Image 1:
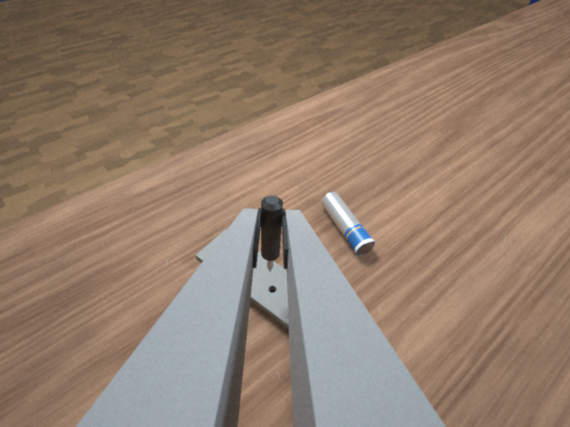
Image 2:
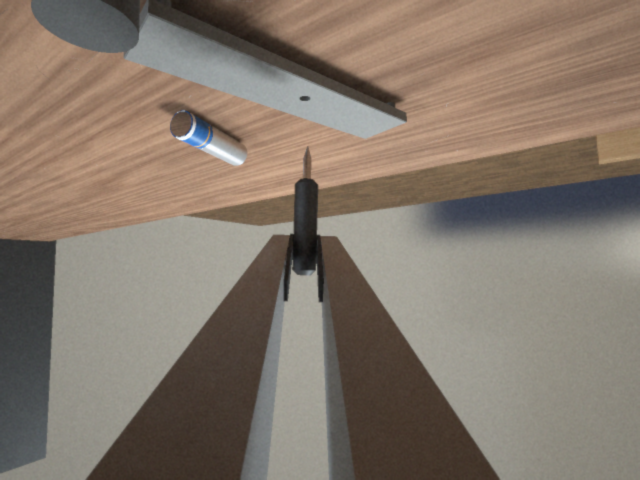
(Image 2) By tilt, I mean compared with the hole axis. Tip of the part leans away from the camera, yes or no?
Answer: No
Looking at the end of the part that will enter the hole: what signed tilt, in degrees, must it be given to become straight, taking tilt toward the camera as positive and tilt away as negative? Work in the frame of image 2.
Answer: -4°
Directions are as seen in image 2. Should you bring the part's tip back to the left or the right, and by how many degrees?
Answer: The left, 3°
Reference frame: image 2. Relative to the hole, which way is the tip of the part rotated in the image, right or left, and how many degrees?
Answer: Right, 3 degrees
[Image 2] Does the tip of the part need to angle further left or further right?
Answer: Further left
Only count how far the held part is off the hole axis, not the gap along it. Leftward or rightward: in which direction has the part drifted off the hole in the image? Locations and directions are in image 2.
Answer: Rightward
